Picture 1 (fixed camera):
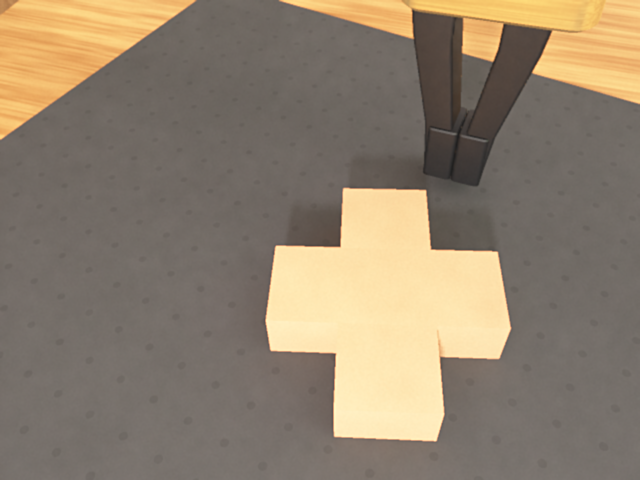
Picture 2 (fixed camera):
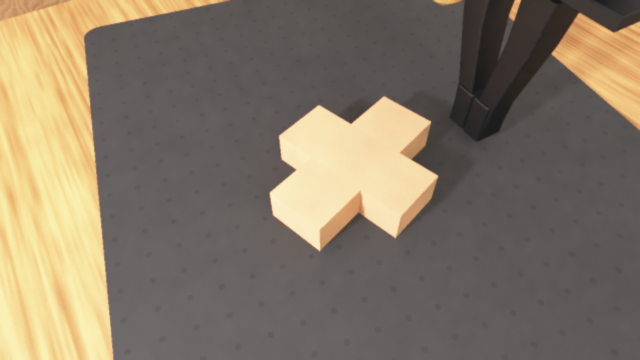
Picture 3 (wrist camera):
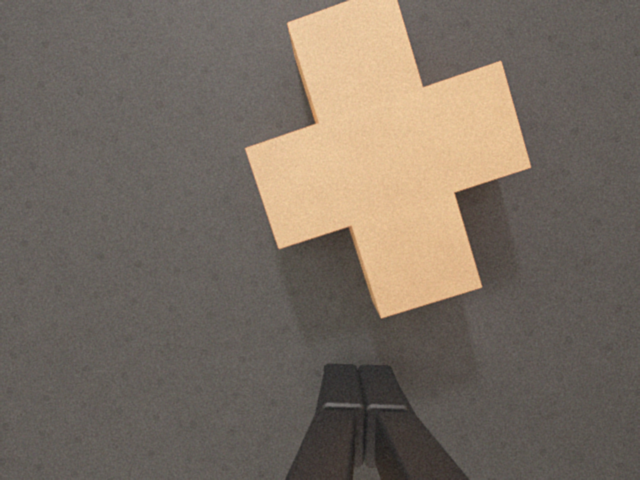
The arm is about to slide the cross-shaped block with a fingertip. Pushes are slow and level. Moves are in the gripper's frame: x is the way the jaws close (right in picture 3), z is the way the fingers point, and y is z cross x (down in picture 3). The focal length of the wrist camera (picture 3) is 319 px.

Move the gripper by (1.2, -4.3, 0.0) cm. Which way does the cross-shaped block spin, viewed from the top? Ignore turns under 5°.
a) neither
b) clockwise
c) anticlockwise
c

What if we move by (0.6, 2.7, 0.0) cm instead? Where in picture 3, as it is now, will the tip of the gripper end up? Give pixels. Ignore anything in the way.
(372, 468)

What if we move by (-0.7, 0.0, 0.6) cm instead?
(333, 378)

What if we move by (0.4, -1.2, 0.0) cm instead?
(369, 354)

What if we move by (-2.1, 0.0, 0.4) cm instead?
(293, 380)
